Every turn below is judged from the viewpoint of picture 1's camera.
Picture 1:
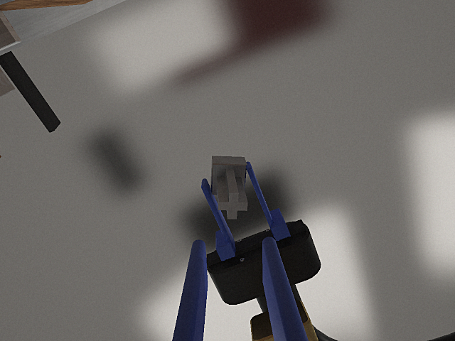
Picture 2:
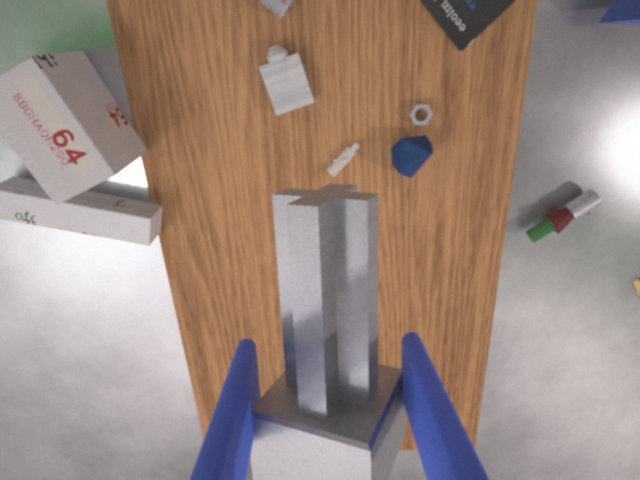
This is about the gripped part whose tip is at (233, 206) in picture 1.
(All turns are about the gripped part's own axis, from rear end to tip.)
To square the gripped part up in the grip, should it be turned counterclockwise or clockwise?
Counterclockwise

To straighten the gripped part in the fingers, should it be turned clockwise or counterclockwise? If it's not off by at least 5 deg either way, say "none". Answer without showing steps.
Counterclockwise
